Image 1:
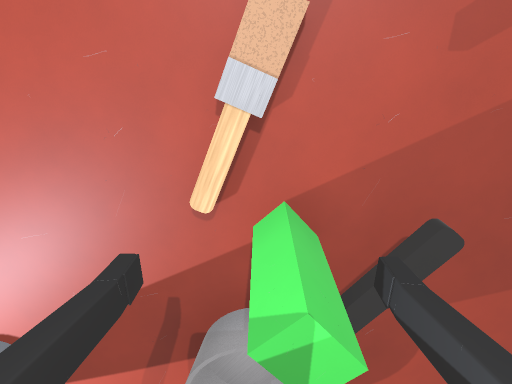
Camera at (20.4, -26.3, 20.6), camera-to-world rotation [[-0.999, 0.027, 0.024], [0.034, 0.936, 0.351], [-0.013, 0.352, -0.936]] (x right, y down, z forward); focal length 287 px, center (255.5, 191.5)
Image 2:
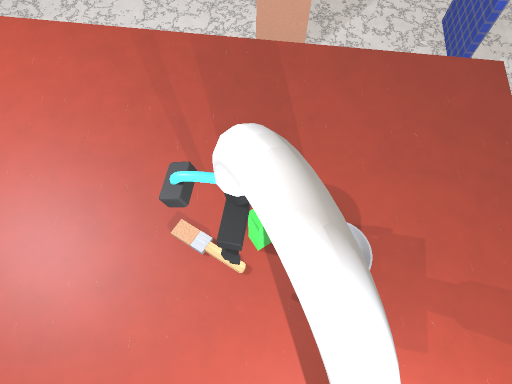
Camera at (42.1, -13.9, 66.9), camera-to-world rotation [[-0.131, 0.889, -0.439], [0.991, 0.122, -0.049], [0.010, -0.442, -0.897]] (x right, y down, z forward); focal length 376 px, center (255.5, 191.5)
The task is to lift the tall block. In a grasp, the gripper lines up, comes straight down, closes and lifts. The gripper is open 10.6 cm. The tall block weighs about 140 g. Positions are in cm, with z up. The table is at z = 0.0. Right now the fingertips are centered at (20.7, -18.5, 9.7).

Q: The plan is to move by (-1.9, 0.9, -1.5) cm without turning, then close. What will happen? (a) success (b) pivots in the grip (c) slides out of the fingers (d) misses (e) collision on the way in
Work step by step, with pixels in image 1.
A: Open fingertips: (193, 265) and (401, 268)
Their height above the table: 8.2 cm
Way in: clear.
The fingers overlap it by 3.4 cm from their tips.
They meet a corner or a slope.
That's too steep for friction to hold.
Answer: c

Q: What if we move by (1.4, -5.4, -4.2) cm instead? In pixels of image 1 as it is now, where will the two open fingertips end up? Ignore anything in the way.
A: (128, 134) and (330, 135)

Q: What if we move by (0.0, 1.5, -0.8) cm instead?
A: (153, 283) and (366, 286)

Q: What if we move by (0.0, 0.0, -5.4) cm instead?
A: (174, 216) and (343, 218)
